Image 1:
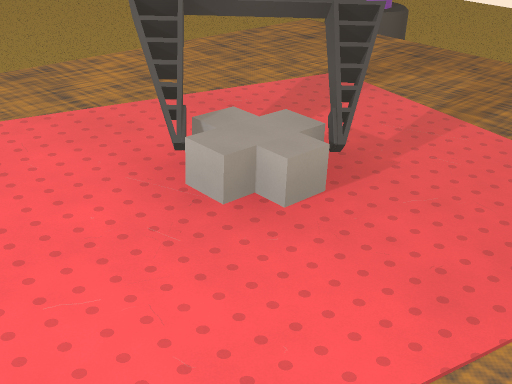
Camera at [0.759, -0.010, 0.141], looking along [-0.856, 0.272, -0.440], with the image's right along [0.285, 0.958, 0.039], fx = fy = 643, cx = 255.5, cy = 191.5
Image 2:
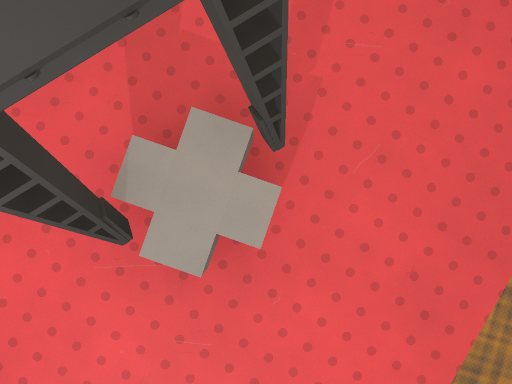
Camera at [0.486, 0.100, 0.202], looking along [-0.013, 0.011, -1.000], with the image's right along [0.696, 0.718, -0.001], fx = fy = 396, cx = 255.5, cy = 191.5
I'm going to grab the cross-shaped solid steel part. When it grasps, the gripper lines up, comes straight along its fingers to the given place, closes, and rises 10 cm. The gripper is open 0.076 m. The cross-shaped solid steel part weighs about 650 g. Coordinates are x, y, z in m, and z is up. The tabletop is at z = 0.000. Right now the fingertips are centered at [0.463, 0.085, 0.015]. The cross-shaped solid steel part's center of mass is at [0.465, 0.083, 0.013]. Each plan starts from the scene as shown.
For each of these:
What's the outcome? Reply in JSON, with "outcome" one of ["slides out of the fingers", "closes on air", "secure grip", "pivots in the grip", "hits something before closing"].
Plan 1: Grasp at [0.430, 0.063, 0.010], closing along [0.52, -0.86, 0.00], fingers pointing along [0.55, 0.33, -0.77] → {"outcome": "slides out of the fingers"}
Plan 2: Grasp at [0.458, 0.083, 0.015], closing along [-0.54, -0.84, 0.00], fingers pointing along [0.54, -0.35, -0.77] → {"outcome": "secure grip"}
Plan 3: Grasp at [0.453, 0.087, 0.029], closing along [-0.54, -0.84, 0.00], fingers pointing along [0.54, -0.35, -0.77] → {"outcome": "slides out of the fingers"}
